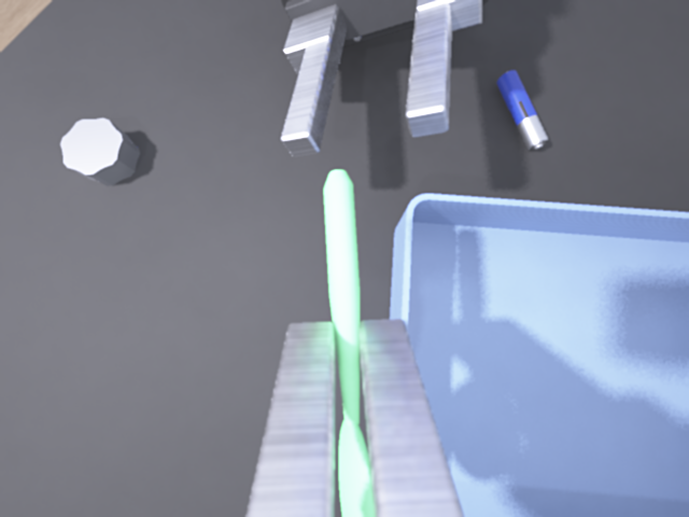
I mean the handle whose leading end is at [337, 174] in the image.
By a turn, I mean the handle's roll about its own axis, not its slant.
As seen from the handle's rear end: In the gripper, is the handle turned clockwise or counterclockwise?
clockwise

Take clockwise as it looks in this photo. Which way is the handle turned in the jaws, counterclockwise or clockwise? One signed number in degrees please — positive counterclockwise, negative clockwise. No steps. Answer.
-17
